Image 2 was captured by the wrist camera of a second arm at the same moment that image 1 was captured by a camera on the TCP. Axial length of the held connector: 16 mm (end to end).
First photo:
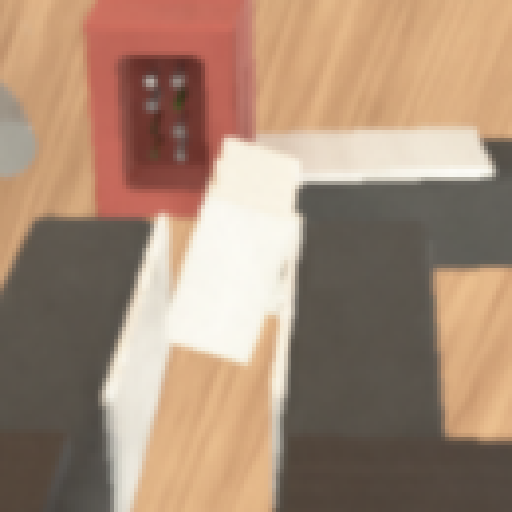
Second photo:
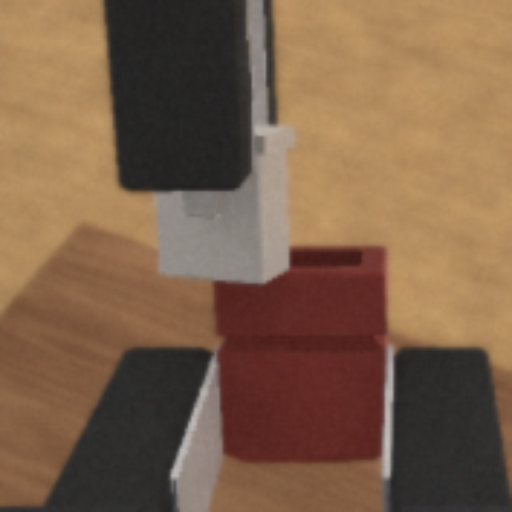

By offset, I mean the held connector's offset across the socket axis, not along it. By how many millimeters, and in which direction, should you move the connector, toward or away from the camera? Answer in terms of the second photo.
6.3 mm away from the camera

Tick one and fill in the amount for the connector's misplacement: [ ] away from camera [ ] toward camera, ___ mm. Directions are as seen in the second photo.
Toward camera, 6.3 mm

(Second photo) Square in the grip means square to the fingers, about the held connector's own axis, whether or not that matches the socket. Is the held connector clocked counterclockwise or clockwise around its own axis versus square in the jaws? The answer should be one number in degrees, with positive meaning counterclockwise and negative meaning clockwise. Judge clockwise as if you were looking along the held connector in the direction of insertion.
-18

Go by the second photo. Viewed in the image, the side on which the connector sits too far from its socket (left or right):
Left

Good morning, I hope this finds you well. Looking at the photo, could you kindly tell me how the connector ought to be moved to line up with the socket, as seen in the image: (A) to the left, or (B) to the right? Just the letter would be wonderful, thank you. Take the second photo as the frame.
B

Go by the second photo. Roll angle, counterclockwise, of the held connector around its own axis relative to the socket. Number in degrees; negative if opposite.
-18

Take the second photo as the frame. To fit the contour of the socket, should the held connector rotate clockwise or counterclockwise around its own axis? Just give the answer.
counterclockwise

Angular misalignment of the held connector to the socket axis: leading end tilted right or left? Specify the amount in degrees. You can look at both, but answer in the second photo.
0°

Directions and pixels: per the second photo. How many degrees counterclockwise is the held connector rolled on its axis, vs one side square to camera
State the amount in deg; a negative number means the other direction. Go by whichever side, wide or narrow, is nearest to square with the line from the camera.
-27
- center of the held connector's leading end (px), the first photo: (244, 206)
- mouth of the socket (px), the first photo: (163, 125)
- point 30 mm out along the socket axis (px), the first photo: (114, 268)
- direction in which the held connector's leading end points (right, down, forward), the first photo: [0.02, -0.42, 0.91]
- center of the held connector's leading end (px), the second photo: (225, 272)
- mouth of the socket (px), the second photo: (303, 258)
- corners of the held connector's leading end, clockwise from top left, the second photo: (157, 276), (189, 261), (292, 269), (264, 285)
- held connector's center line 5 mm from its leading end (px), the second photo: (223, 229)
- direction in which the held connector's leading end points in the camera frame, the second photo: [0.00, 0.95, 0.30]
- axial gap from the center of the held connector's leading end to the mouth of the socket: 0.2 mm
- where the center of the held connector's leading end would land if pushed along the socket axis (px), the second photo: (225, 274)
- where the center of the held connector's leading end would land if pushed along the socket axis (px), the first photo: (244, 205)
